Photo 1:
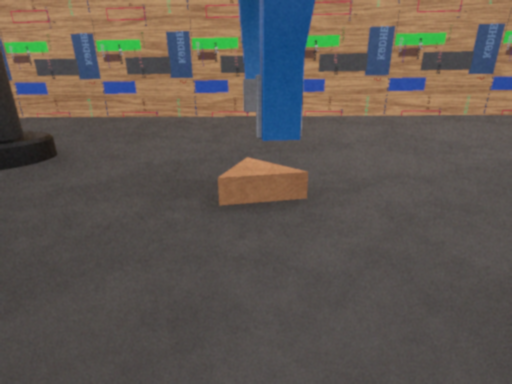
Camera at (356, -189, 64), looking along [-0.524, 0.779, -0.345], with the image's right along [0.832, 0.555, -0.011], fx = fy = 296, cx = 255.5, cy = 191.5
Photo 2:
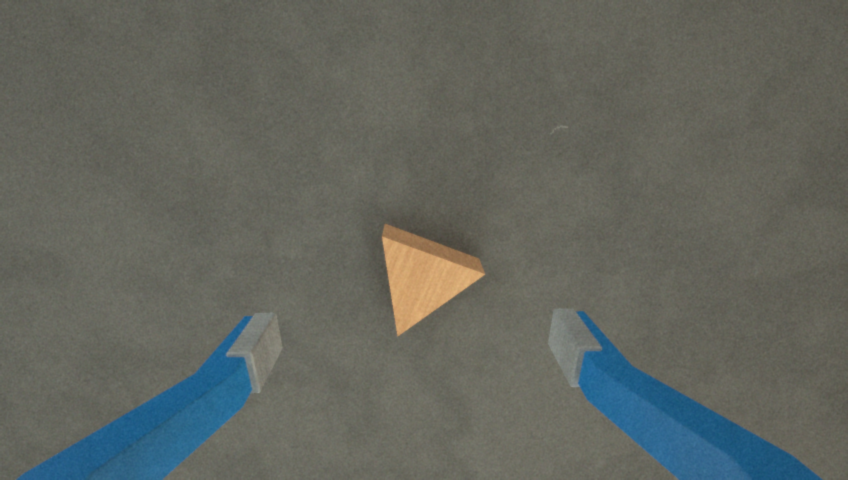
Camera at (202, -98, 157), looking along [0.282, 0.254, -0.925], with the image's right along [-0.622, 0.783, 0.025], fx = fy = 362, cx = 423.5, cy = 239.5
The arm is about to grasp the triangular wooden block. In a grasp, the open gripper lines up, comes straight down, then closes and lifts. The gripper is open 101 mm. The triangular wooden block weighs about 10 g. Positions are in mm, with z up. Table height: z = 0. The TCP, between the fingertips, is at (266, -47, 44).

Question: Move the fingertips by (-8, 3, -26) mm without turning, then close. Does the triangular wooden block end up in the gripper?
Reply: No.

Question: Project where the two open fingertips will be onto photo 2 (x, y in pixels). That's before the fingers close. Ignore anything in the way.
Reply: (315, 284) and (546, 282)
